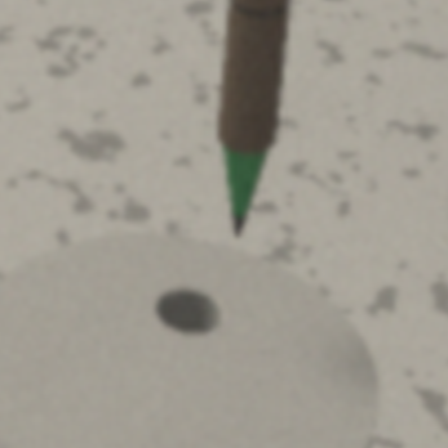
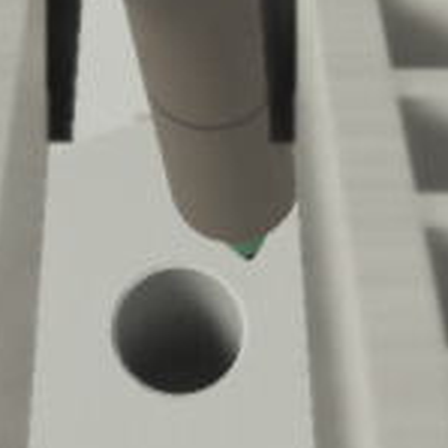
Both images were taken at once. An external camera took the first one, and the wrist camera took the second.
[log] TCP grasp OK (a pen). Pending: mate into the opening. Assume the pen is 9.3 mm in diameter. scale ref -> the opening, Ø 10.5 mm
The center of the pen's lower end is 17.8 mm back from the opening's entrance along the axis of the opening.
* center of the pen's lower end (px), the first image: (237, 235)
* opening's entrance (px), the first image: (190, 310)
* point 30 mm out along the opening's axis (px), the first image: (216, 162)
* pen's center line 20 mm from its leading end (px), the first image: (247, 129)
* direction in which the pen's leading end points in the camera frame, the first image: [-0.05, 0.76, 0.65]
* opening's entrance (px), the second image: (179, 329)
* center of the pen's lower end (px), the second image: (248, 255)
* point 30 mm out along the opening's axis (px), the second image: (180, 220)
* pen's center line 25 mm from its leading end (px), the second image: (229, 152)
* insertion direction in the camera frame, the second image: [0.00, 0.43, 0.90]
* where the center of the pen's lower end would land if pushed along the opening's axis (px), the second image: (244, 317)
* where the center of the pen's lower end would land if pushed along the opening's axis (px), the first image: (221, 322)
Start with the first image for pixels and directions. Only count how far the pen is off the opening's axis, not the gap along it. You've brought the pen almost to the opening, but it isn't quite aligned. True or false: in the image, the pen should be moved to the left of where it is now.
True
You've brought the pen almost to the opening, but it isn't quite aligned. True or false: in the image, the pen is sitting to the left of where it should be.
False
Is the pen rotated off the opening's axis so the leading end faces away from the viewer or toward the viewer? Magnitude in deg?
2° toward
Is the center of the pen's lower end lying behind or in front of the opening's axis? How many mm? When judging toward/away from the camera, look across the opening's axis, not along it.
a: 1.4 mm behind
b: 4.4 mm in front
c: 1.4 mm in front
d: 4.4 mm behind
c
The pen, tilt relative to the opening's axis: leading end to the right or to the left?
right
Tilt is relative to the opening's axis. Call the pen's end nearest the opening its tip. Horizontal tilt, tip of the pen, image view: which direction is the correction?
Left
